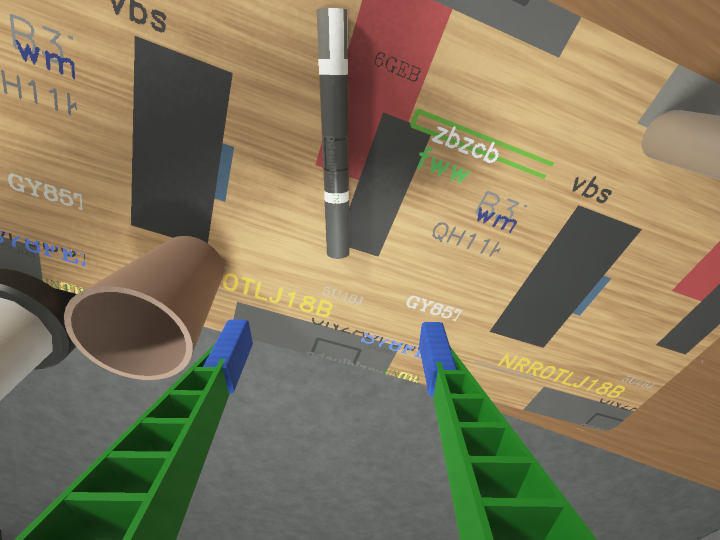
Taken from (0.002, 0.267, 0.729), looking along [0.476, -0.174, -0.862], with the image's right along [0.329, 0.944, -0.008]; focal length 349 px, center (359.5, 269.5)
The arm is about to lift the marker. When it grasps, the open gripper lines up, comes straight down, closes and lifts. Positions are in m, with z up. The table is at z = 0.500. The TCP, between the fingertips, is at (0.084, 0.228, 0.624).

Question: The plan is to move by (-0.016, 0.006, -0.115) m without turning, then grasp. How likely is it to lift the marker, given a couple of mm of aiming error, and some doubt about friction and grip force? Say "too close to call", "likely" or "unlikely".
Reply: likely
